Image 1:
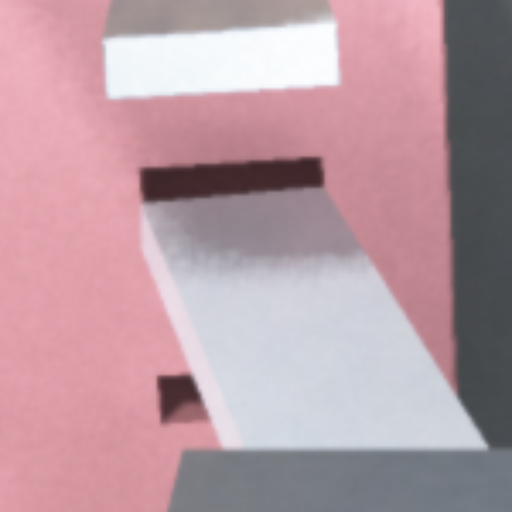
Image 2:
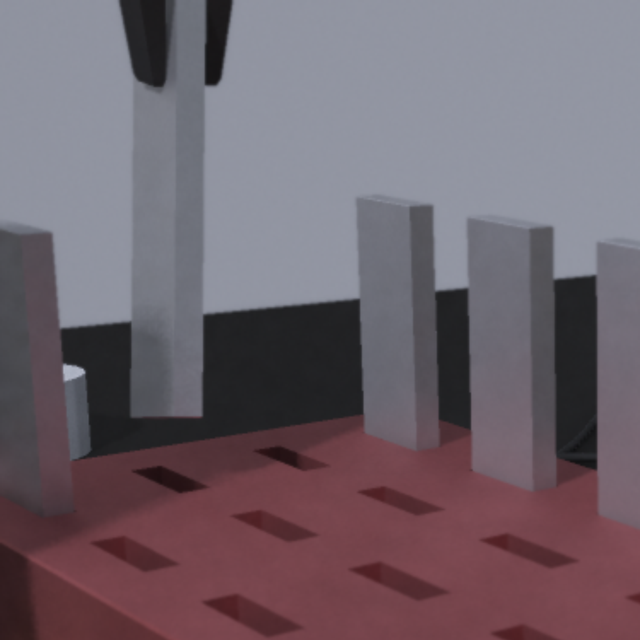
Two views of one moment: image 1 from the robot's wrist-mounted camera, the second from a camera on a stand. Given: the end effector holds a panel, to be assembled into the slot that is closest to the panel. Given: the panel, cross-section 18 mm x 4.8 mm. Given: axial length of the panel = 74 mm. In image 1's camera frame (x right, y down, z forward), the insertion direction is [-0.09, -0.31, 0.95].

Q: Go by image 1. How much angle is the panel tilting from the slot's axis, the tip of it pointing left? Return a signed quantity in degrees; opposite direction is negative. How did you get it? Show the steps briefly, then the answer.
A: Tip at (233, 216)
30 mm back along its center line: (309, 364)
If it were straight, that would be at (238, 319)
The difference has a component of 68.3 px right
At about 12.0 px/mm, that's 68.3 / 12.0 = 5.7 mm
Its tail end leans asin(5.7 / 30) = 11° that way, so its tip points left
Final answer: 11

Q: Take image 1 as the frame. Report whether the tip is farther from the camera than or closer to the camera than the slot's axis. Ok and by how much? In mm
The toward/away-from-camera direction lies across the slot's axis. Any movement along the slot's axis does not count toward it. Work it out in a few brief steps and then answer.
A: Image 1: tip at (233, 216), slot at (232, 188)
Image 2: tip at (165, 418), slot at (170, 479)
Let g be the gap along the axis, d the offset away from image 1's camera, and s the offset to the right in image 1
s ≈ -0.1 mm
In image 1 it looks 2.8 mm out along the axis: 0.27 g + 0.96 d = 2.8
In image 2 it looks 10.3 mm out along the axis: 0.97 g + 0.1 d + 0.23 s = 10.3
Solving: g = 10.7 mm, d = -0.1 mm
Final answer: closer, 0.1 mm

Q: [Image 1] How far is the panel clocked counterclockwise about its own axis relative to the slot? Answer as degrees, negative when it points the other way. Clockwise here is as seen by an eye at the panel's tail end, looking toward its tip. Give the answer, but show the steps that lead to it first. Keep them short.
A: Across its tip, its midline runs from (141, 225) to (323, 208)
Matched to the slot, that would run from (141, 229) to (323, 204)
So it's rolled about 2° clockwise
Final answer: -2

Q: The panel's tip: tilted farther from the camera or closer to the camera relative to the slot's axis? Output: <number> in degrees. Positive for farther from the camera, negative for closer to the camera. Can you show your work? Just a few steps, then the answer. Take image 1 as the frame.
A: Tip at (233, 216)
30 mm back along its center line: (309, 364)
If it were straight, that would be at (238, 319)
The difference has a component of 53.3 px farther from the camera
At about 11.26 px/mm, that's 53.3 / 11.26 = 4.7 mm
Its tail end leans asin(4.7 / 30) = 9° that way, so its tip points closer to the camera
Final answer: -9
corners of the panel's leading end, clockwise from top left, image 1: (140, 202), (323, 185), (322, 230), (141, 248)
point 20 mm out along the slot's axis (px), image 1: (236, 246)
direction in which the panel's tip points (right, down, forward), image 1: [-0.28, -0.44, 0.85]
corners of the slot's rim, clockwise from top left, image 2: (130, 470), (160, 465), (211, 487), (179, 493)
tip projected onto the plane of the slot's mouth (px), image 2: (169, 479)
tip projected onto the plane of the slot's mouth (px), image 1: (231, 187)
